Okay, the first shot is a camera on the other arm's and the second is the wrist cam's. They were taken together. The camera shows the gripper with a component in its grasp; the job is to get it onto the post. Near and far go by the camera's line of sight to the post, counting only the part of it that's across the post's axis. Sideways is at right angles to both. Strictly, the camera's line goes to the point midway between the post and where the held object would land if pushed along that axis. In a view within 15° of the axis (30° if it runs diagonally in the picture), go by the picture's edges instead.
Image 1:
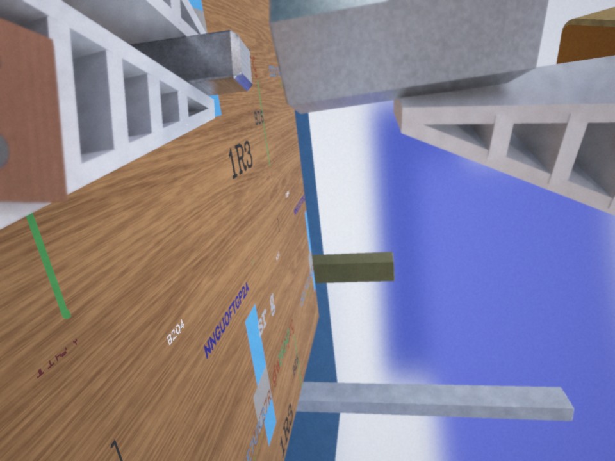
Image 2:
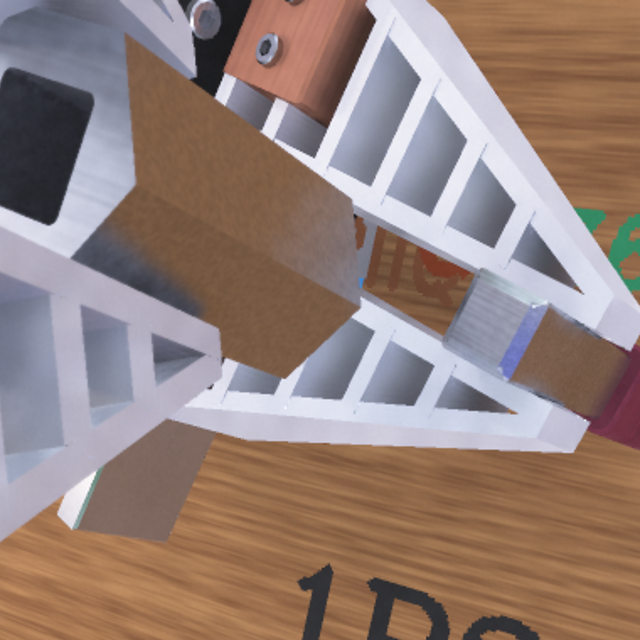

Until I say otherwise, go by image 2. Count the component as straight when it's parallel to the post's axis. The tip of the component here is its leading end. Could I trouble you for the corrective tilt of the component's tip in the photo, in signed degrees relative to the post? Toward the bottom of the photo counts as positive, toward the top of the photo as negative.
-2°
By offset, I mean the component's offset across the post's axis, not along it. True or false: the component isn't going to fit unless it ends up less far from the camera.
True
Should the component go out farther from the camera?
No
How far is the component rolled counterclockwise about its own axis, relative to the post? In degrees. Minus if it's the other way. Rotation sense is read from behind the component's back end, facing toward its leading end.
7
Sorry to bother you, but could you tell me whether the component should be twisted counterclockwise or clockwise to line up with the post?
Clockwise
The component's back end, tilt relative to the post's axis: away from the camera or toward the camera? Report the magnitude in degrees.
1° toward
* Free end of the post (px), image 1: (245, 61)
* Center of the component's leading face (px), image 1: (285, 47)
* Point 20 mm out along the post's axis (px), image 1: (342, 48)
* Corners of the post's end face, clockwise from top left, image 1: (238, 33), (250, 49), (252, 86), (240, 74)
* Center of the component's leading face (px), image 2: (278, 275)
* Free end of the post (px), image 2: (488, 322)
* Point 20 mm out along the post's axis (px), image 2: (401, 275)
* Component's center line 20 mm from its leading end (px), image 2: (152, 209)
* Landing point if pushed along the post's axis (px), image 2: (338, 301)
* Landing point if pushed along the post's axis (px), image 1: (212, 57)
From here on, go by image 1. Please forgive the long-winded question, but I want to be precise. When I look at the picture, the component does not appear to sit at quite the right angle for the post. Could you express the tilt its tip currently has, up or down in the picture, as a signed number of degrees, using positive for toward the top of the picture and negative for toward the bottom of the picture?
-2°
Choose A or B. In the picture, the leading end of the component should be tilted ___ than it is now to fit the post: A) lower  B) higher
B
